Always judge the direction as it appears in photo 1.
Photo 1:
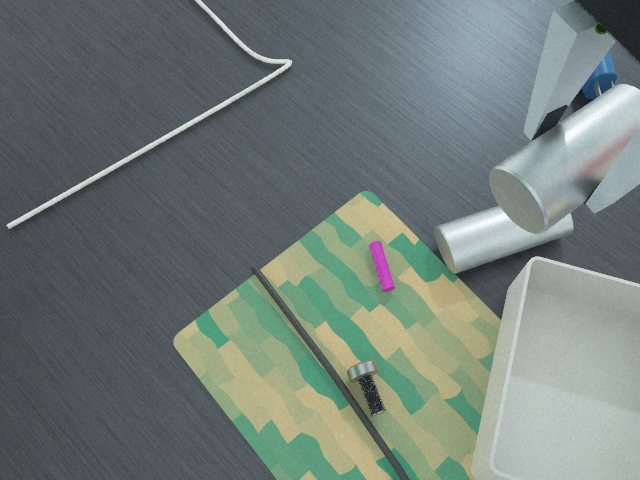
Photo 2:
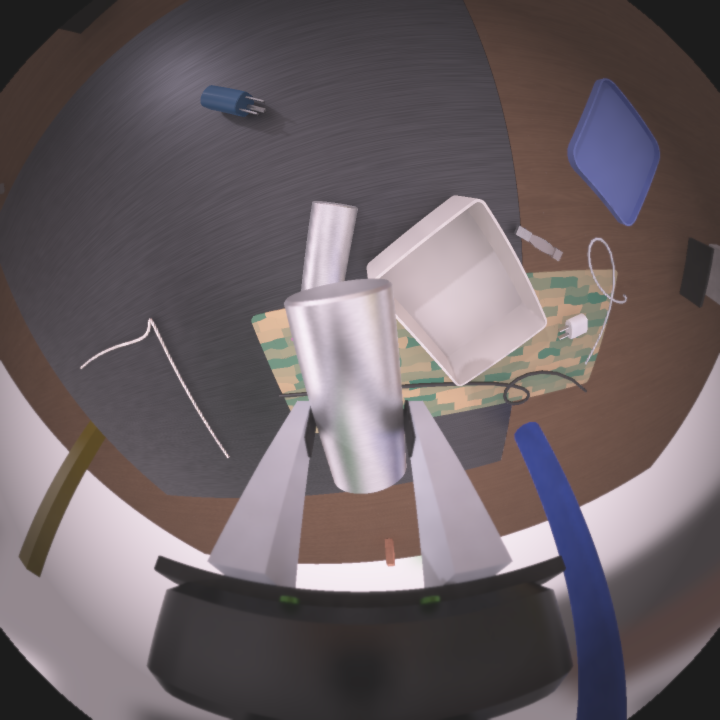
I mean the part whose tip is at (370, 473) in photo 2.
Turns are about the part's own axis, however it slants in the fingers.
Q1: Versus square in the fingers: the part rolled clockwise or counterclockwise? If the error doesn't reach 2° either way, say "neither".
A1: Clockwise

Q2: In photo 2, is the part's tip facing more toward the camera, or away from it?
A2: Away
